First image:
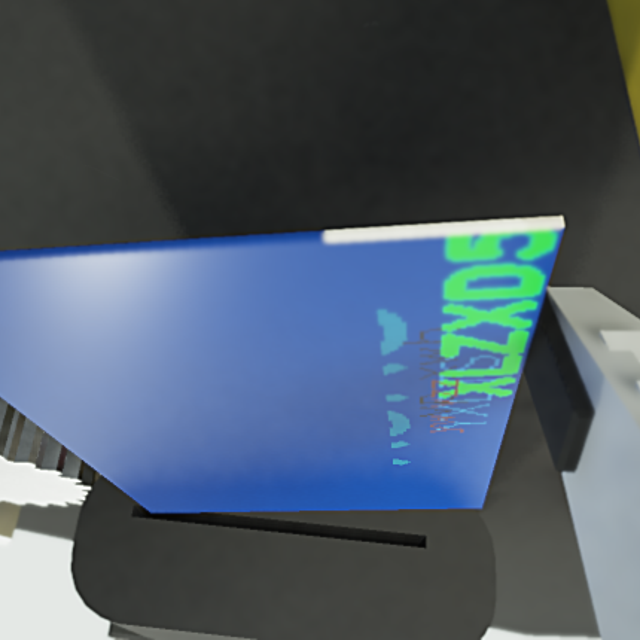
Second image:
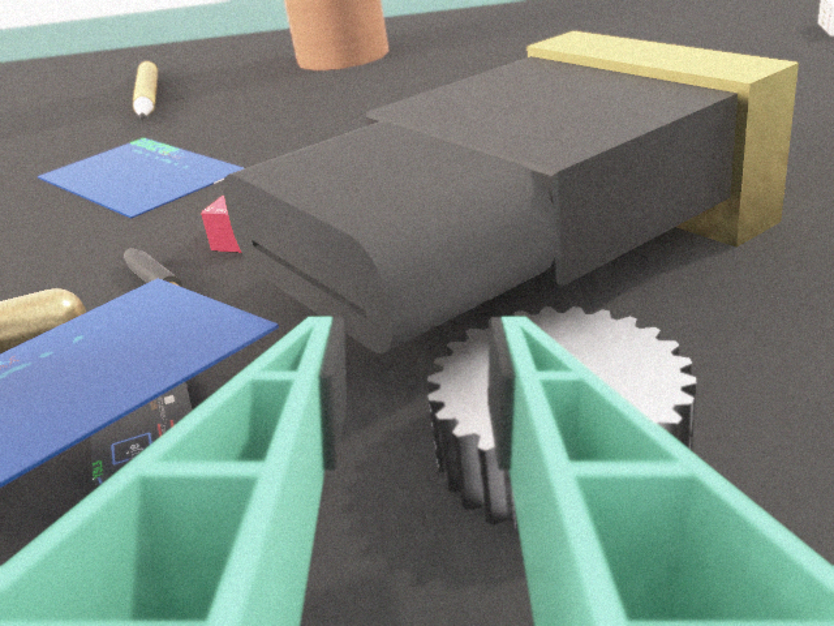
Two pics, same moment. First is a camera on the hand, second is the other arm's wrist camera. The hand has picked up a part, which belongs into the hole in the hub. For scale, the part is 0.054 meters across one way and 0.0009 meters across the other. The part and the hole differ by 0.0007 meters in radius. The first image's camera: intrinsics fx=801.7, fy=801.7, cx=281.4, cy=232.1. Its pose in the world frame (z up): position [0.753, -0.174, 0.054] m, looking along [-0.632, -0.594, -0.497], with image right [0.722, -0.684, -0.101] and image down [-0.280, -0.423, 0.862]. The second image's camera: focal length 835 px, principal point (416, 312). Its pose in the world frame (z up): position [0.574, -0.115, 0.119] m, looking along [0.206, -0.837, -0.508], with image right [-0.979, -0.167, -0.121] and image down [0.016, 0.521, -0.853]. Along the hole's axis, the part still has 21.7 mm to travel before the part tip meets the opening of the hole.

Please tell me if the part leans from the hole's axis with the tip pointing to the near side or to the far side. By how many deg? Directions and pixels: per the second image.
7 deg to the far side

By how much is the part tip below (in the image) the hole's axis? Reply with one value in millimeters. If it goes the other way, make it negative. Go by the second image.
-3.1

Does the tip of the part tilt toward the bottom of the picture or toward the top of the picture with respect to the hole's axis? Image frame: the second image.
up

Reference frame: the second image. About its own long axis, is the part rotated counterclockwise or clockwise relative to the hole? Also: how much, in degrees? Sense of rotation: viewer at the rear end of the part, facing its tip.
5 deg counterclockwise

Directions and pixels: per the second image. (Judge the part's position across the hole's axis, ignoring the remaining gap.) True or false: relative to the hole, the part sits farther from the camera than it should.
True

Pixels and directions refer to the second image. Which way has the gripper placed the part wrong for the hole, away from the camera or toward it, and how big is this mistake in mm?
Away from the camera, 4.9 mm.

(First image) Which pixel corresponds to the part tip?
(312, 508)

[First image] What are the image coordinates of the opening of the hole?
(278, 526)

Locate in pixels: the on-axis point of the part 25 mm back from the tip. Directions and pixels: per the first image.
(291, 467)

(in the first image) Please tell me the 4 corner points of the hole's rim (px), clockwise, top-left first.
(134, 504), (425, 535), (425, 548), (132, 516)

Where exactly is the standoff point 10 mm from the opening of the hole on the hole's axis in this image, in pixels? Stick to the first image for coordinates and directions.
(277, 515)

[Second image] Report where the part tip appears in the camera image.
(213, 300)

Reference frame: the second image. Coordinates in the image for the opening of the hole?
(304, 275)

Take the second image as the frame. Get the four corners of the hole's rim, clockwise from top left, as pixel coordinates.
(252, 239), (365, 310), (366, 319), (253, 247)

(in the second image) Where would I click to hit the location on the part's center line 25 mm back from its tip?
(119, 349)

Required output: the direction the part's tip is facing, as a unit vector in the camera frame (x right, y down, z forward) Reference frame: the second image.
[0.70, -0.44, 0.56]

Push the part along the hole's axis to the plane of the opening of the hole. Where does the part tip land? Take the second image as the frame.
(292, 267)

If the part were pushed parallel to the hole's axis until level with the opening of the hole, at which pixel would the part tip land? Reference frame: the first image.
(308, 531)

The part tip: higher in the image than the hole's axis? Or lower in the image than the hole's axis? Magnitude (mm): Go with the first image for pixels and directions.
1.0 mm lower
